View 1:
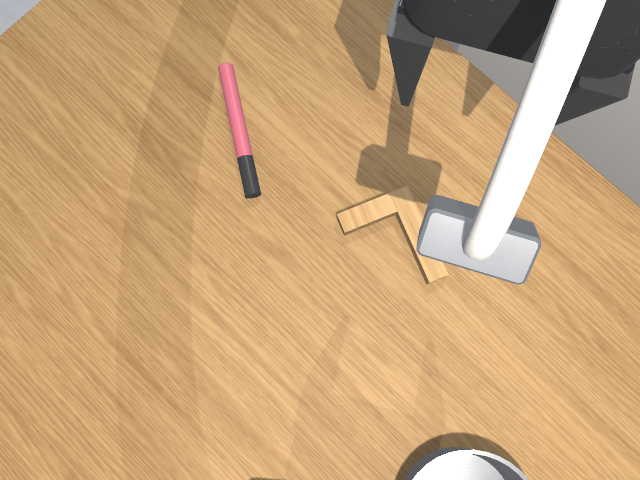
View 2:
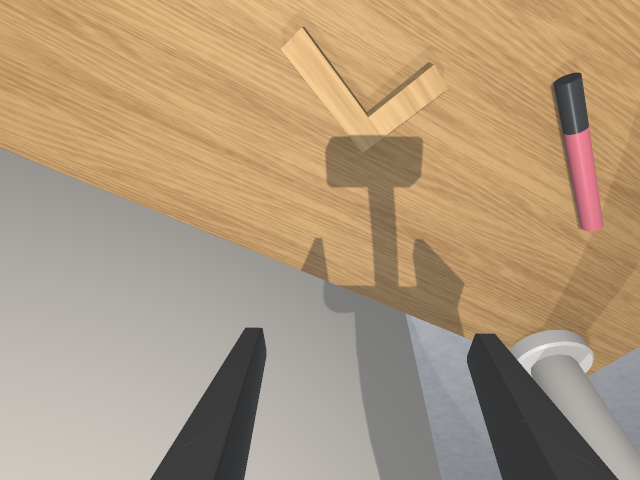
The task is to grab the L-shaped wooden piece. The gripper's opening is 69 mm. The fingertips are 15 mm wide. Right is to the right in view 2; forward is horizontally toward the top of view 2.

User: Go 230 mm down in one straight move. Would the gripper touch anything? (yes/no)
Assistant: yes
